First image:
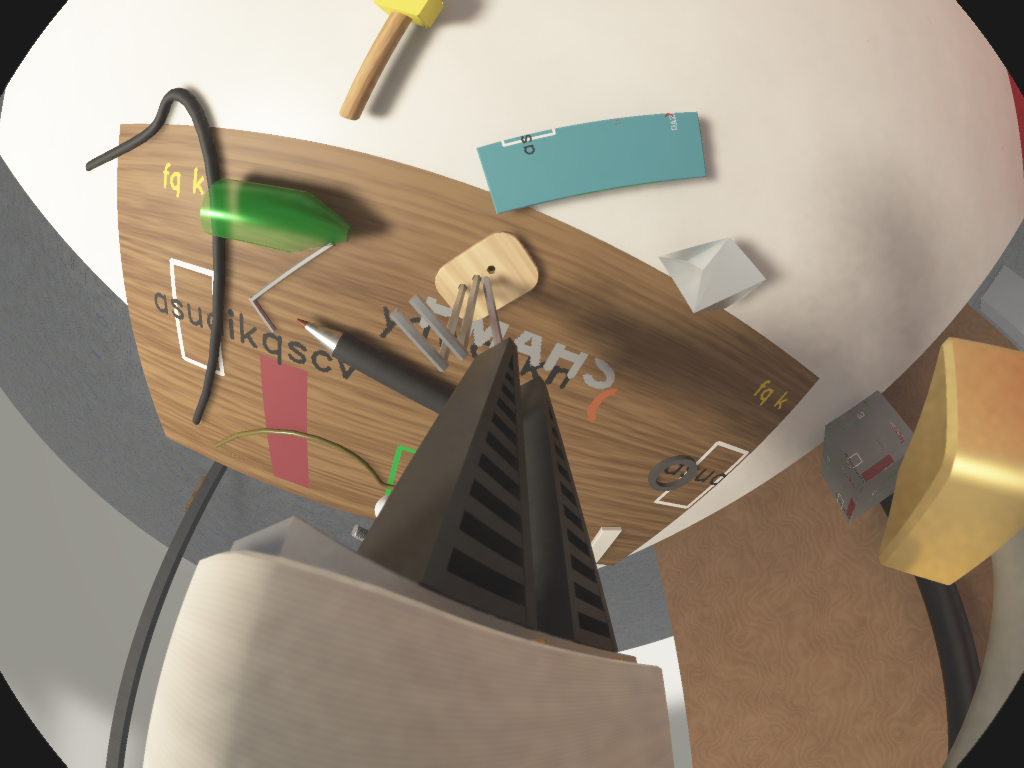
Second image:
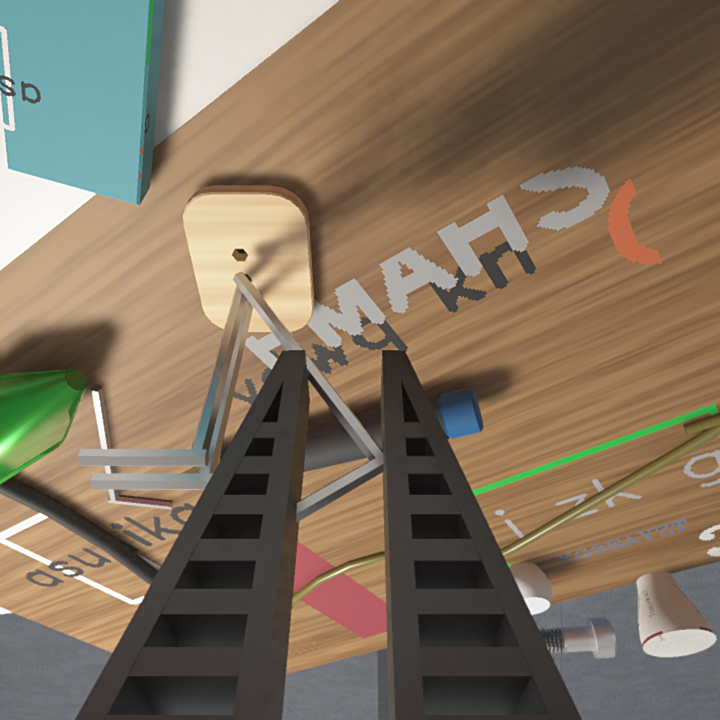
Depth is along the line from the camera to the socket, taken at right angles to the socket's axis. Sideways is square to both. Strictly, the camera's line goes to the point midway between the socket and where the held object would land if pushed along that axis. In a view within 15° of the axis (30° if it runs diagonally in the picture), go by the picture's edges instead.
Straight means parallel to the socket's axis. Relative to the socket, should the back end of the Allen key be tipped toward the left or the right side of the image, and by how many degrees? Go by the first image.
Toward the left side, 16 degrees
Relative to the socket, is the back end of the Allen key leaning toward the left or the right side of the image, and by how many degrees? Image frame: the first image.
Toward the right side, 16 degrees
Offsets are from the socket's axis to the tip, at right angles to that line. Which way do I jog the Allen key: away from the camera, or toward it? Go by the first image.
toward
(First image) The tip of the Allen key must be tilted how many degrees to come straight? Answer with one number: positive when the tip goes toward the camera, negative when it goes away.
-31°
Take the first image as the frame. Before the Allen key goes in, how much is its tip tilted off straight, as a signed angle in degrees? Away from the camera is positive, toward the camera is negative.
-31°
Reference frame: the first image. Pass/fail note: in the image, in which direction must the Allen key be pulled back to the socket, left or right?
Right
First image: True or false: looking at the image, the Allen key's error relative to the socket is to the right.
False
